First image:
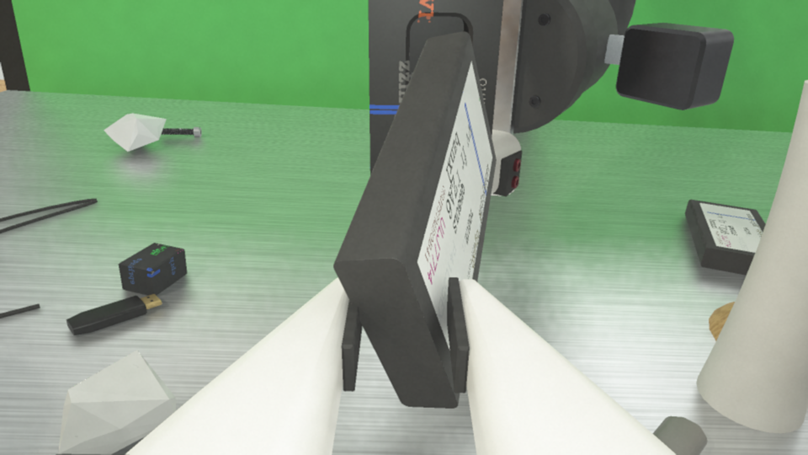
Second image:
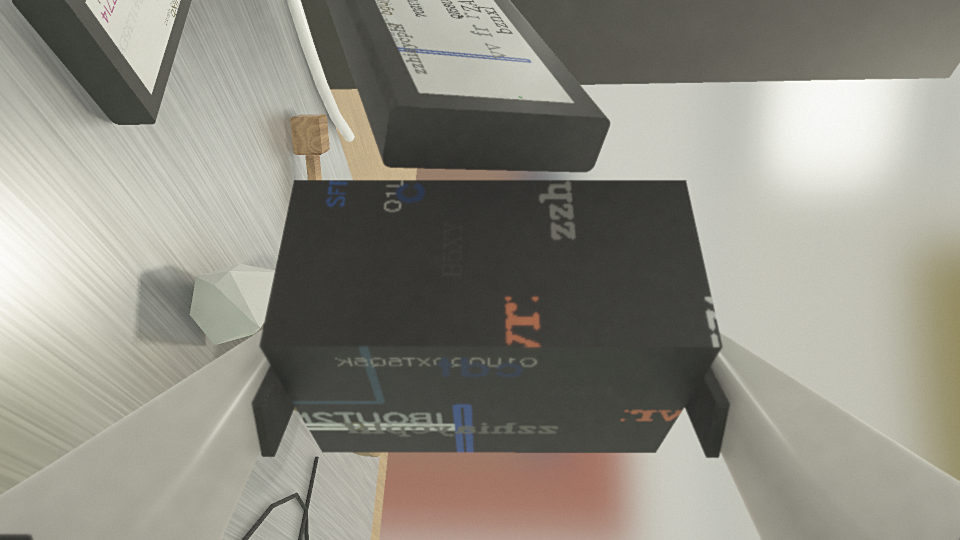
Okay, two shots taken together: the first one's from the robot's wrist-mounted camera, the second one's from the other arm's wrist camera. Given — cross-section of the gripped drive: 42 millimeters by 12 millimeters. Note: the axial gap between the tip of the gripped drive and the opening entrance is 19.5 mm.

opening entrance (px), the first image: (436, 97)
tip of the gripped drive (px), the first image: (463, 105)
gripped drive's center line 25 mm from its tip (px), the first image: (450, 157)
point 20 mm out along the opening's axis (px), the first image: (440, 113)
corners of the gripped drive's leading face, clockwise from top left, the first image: (424, 38), (469, 30), (497, 164), (458, 168)
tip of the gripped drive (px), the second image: (500, 142)
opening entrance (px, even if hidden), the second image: (488, 251)
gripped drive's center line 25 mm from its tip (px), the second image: (462, 77)
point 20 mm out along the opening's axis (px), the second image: (488, 164)
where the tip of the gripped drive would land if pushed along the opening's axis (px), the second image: (502, 228)
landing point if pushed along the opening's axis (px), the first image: (457, 91)
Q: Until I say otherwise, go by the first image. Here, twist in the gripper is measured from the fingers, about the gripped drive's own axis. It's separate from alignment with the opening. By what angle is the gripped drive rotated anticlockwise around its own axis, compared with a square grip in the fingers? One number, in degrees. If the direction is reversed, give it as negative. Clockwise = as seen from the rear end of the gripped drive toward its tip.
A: 17
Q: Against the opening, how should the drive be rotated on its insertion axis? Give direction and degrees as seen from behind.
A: Clockwise 15°
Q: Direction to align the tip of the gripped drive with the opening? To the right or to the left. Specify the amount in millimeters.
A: 6 mm left
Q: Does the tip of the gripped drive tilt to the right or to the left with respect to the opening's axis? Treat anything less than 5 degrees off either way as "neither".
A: right
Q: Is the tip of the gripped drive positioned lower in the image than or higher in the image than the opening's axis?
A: higher
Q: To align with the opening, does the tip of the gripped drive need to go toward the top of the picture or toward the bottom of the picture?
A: down
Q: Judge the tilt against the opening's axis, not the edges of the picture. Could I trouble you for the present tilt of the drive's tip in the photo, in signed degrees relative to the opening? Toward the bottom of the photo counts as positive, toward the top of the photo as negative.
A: -17°
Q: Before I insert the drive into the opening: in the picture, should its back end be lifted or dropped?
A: Lifted
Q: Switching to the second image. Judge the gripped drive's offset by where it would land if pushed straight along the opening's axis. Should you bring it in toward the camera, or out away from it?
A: Out away from it
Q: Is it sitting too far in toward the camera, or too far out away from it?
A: Too far in toward the camera
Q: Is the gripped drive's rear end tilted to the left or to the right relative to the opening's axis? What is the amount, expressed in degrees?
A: 17 degrees left
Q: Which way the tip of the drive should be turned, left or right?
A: It should be turned to the left.
